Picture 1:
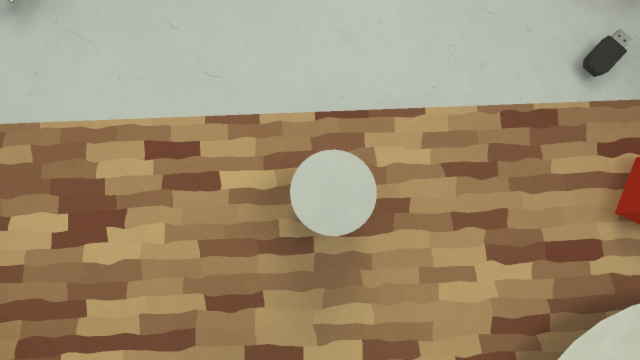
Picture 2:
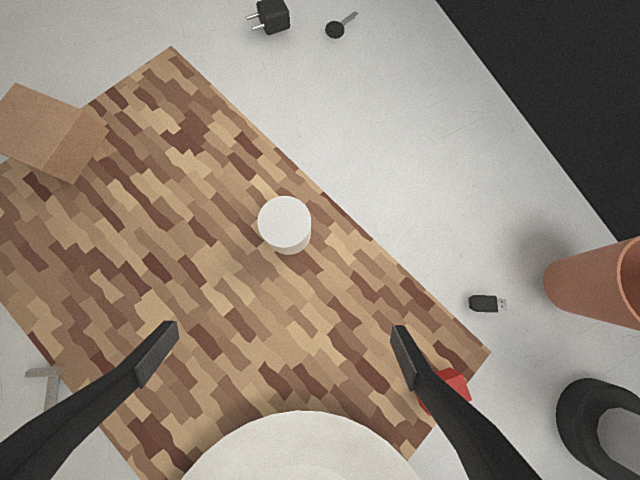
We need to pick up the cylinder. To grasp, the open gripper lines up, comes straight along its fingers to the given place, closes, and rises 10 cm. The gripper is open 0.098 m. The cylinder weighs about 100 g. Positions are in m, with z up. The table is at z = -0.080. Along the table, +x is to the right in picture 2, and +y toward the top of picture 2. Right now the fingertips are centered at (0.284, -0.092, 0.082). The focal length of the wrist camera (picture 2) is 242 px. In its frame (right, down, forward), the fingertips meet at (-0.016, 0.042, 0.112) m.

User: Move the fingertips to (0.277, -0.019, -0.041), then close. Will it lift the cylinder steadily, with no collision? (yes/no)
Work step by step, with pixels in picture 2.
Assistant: Open fingertips: (243, 232) and (339, 235)
Their height above the table: 0.039 m
Way in: clear.
The fingers overlap it by 0.020 m from their tips.
Width at the pads: 0.049 m
Once gripped, the pads press on it about 15° from head-on.
Weight: about 100 g
Center of mass: (286, 227)
The pads can hold that.
Answer: yes
